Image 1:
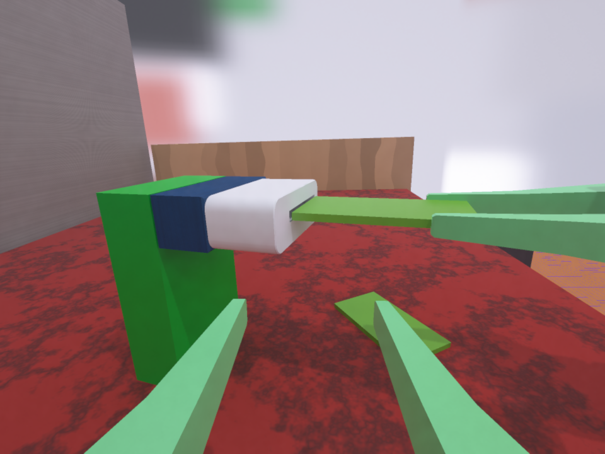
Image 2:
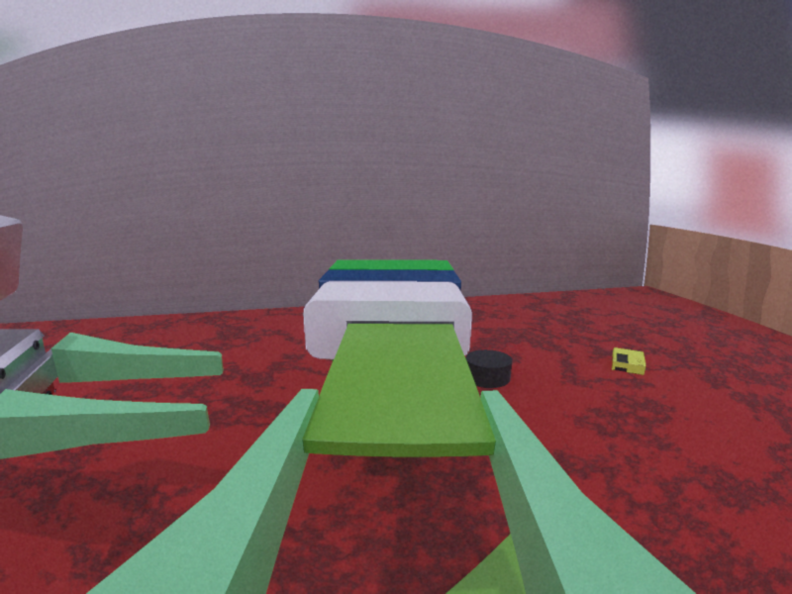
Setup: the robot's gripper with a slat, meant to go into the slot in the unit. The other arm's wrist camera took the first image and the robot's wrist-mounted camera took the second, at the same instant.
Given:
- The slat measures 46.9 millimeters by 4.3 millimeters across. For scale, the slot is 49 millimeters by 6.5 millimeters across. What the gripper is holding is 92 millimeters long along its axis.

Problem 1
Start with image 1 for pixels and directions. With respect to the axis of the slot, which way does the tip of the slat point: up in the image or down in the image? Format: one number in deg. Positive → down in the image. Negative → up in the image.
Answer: 0
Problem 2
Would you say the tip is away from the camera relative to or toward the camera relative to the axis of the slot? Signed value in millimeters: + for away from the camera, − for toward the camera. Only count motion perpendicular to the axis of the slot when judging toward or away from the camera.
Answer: 0
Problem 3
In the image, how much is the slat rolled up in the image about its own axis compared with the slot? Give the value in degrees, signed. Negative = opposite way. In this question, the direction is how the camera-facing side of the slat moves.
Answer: 0
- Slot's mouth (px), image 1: (303, 206)
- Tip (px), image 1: (304, 206)
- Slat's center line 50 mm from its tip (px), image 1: (389, 210)
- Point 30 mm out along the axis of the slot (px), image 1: (352, 209)
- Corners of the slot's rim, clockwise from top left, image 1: (289, 211), (314, 194), (314, 203), (289, 222)
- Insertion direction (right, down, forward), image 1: [-0.95, -0.06, 0.31]
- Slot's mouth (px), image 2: (400, 327)
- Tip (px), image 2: (400, 328)
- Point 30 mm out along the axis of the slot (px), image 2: (400, 352)
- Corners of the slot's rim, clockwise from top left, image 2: (346, 320), (454, 321), (453, 334), (346, 333)
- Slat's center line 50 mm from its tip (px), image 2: (399, 376)
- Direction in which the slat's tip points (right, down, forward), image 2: [0.03, -0.25, 0.97]
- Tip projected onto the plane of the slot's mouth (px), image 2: (400, 327)
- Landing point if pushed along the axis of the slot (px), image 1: (303, 206)
